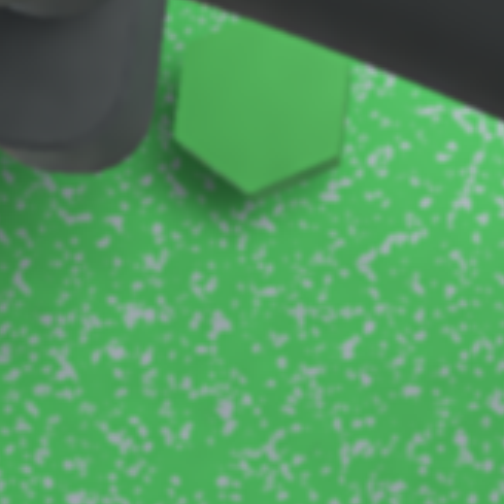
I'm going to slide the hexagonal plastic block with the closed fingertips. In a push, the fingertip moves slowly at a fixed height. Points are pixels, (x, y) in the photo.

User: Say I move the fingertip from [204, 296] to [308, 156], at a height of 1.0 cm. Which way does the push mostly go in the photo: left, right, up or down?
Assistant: up

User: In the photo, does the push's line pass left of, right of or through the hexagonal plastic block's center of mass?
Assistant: Right of it

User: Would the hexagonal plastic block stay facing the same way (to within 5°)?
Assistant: No.
